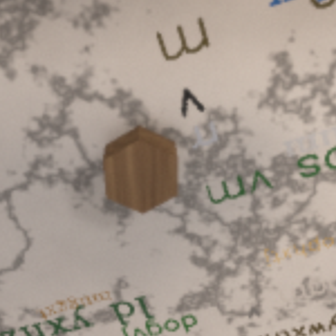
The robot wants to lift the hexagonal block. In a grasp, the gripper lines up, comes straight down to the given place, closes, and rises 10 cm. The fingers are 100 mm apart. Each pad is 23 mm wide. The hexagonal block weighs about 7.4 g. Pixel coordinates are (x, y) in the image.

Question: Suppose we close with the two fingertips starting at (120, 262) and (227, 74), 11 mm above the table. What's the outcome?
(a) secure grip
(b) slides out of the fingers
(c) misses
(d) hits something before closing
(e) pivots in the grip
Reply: a
